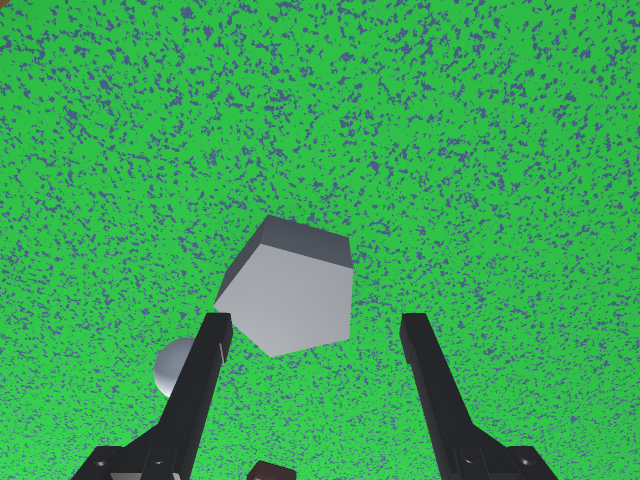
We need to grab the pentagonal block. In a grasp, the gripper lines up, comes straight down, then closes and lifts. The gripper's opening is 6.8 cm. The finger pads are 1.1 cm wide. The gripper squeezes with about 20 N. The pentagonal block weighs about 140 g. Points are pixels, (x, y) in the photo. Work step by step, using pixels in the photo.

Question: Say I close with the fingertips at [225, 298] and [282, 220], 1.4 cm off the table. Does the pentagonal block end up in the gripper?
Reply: Way in: clear.
The fingers overlap it by 2.0 cm from their tips.
Width at the pads: 5.8 cm
Once gripped, the pads press on it about 20° from head-on.
Weight: about 140 g
Center of mass: [291, 287], 2.9 cm horizontally from the middle of where it's gripped
The pads can hold that.
Answer: Yes
